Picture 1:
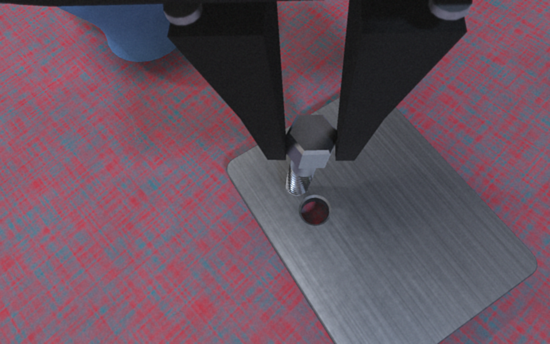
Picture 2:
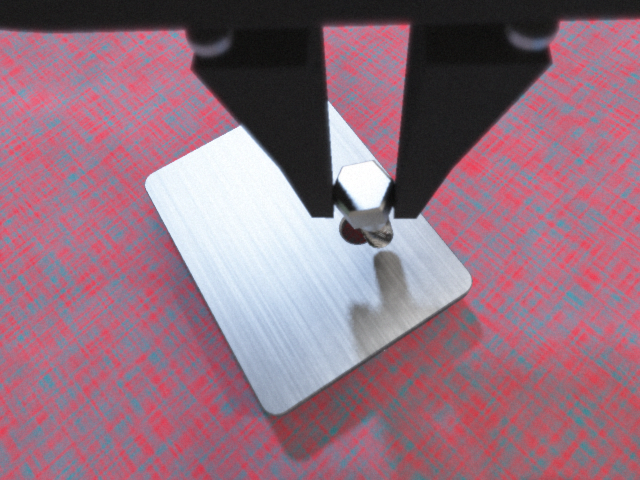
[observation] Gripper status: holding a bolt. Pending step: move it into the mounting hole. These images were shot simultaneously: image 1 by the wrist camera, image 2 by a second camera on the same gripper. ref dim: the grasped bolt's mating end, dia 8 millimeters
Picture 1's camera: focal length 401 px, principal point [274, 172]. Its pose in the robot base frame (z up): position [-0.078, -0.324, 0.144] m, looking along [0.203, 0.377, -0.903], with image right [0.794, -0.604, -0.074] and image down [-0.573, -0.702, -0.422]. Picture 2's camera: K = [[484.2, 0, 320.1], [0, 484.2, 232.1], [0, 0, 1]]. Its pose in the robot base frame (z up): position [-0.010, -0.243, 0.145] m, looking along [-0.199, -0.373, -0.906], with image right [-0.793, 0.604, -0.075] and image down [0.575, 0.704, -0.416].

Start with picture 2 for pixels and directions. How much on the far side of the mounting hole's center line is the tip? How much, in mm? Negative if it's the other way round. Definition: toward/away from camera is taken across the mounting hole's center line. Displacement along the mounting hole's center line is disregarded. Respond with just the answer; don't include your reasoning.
-5.5
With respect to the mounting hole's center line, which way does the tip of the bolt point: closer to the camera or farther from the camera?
Farther
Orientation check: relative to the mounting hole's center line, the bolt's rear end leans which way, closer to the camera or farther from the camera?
Closer
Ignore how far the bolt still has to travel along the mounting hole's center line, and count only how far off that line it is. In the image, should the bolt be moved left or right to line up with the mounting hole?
Left
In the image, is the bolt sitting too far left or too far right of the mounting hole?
Right
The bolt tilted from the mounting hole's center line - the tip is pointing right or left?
Right
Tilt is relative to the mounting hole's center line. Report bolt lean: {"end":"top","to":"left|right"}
{"end":"top","to":"left"}
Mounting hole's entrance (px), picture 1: [315, 210]
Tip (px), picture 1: [296, 185]
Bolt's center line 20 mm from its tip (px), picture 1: [306, 153]
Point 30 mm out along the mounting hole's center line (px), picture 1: [316, 172]
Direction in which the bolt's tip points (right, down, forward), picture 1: [-0.09, 0.48, 0.87]
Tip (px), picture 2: [379, 235]
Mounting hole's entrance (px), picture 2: [357, 227]
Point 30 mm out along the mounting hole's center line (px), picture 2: [356, 173]
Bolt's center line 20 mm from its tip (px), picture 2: [368, 206]
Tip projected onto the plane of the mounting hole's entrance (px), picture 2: [378, 245]
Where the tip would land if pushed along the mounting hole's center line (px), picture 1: [297, 194]
